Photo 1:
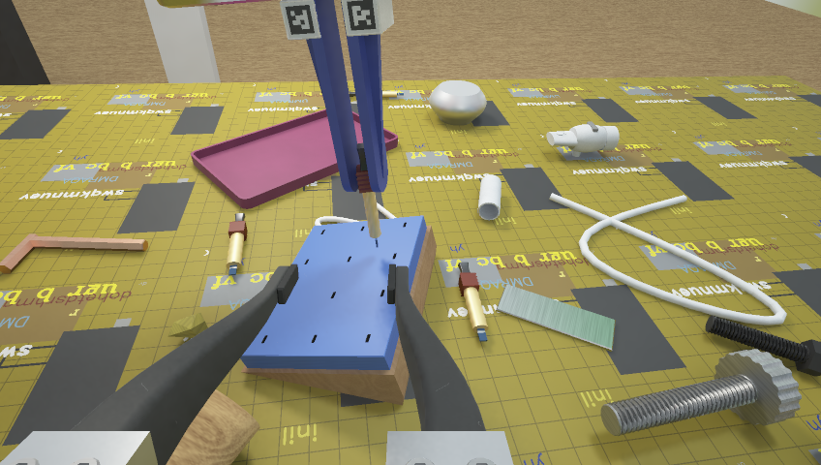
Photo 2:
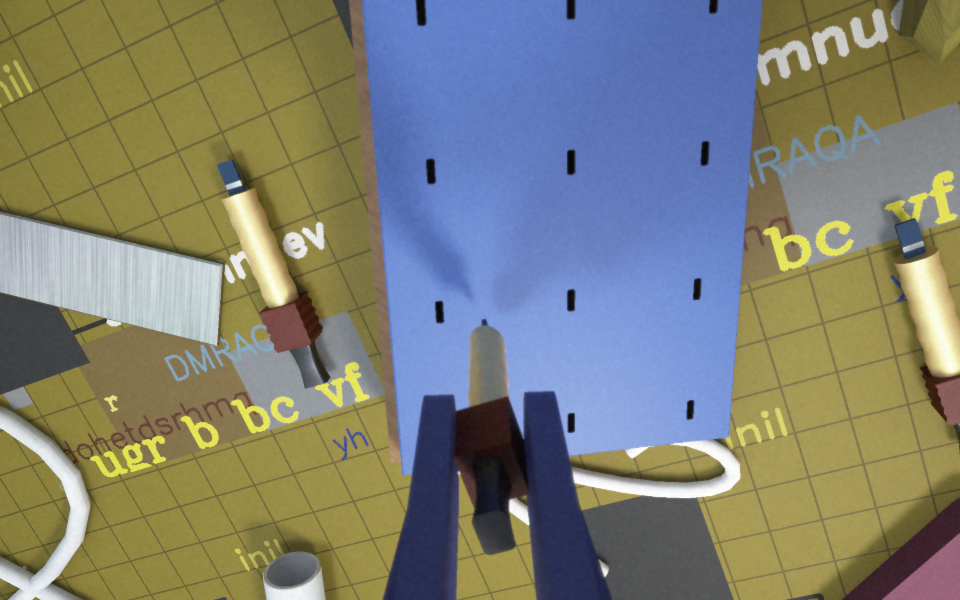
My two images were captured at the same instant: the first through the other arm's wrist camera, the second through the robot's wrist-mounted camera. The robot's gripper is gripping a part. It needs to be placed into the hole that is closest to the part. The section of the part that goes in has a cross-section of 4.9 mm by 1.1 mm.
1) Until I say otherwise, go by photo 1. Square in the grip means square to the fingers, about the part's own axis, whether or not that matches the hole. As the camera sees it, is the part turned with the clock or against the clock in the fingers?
against
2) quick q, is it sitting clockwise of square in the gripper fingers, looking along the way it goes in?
no
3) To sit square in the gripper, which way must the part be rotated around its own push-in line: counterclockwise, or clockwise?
It must be rotated clockwise, by 16 degrees.
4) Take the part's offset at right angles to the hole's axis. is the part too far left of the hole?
yes
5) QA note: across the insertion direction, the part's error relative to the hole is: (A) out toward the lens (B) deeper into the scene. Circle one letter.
B
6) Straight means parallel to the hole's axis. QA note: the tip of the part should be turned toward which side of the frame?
Right
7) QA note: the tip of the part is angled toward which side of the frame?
Left
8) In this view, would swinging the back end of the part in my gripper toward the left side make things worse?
No
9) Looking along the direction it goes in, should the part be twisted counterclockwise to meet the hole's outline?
No.
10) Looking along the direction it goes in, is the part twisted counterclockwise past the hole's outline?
Yes.
